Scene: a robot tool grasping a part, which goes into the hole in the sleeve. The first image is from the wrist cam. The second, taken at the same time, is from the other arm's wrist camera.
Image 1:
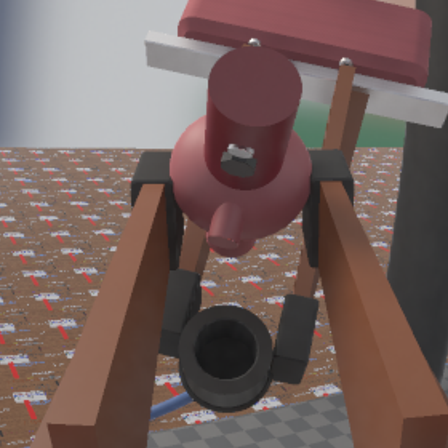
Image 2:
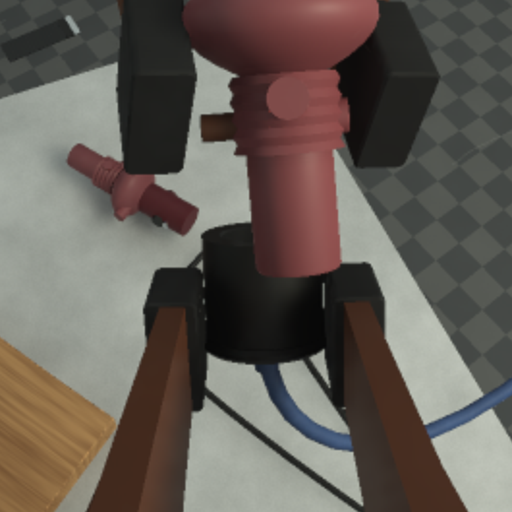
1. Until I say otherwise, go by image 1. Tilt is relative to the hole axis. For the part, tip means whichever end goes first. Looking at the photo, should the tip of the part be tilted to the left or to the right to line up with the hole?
To the right.
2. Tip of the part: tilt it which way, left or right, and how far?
2.8° to the right
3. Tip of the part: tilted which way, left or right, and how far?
2.8° to the left
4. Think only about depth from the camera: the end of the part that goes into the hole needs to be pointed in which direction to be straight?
Toward the camera
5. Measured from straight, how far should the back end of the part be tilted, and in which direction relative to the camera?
2.7°, away from the camera
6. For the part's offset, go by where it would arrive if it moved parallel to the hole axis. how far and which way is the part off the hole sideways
1.5 mm right
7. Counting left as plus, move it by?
1.5 mm
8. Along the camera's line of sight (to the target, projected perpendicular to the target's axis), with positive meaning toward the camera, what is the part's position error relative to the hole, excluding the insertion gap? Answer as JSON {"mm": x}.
{"mm": -33.4}
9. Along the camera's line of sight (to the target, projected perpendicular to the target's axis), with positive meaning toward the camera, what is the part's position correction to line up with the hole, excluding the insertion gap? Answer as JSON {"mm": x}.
{"mm": 33.4}
